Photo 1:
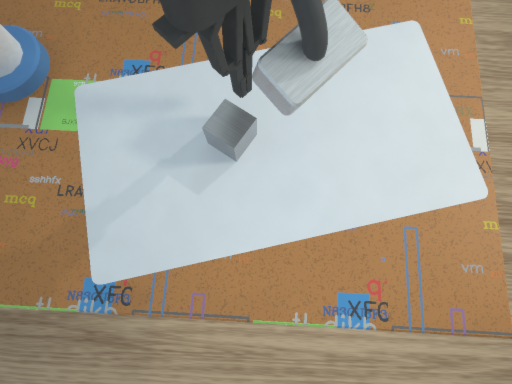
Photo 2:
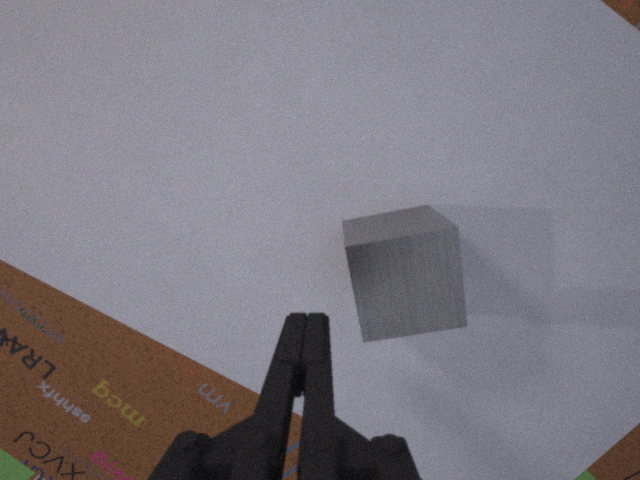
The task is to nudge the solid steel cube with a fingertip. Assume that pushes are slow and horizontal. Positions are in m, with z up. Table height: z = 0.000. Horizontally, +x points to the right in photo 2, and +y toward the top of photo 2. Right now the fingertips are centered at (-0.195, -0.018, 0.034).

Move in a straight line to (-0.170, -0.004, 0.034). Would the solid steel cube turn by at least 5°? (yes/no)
no
